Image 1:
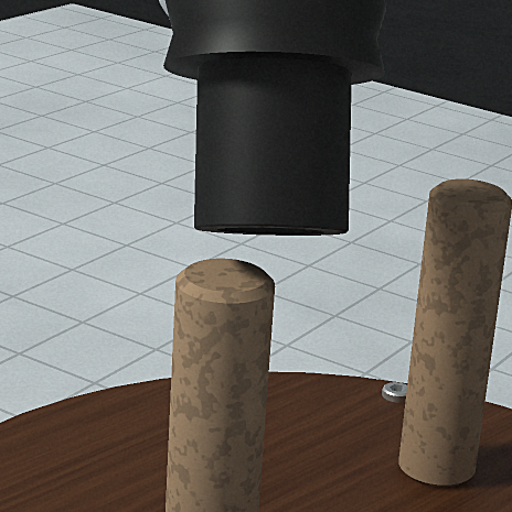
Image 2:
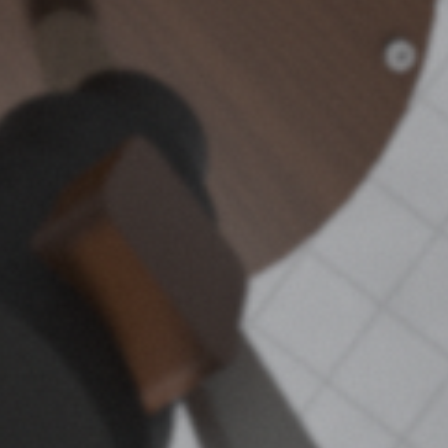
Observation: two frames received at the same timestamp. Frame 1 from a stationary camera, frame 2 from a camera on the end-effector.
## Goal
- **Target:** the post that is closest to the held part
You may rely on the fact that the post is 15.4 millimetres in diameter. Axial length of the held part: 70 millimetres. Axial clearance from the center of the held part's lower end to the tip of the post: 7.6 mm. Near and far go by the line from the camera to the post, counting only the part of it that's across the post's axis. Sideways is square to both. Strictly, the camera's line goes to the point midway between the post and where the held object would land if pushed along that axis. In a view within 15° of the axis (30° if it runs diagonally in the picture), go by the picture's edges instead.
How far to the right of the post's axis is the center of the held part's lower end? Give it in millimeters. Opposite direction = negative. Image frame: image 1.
7
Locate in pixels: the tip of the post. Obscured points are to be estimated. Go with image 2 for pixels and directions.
(122, 162)
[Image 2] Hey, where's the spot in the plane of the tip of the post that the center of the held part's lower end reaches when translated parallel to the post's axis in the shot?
(122, 122)
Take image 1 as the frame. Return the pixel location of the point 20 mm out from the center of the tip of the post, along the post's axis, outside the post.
(233, 152)
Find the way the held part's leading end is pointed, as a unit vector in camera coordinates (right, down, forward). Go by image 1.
[-0.02, 1.00, -0.02]
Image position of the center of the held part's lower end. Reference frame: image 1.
(271, 231)
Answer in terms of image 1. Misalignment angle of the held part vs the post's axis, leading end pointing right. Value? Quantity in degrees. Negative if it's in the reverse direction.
2.5
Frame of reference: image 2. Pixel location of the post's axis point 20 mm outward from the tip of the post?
(152, 226)
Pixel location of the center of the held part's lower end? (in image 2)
(132, 143)
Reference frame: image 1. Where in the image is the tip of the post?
(226, 274)
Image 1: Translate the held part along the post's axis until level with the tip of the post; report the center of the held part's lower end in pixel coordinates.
(268, 276)
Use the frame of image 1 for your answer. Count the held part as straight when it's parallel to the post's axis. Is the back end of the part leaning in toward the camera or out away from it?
away
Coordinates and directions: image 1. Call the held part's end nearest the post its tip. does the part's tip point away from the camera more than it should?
no
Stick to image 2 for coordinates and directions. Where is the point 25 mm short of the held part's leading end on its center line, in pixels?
(89, 219)
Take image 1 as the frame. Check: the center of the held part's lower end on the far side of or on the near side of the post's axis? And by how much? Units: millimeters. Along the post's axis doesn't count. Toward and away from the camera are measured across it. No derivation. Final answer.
0 mm
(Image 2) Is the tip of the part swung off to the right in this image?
Yes.
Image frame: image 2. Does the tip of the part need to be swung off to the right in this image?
No.
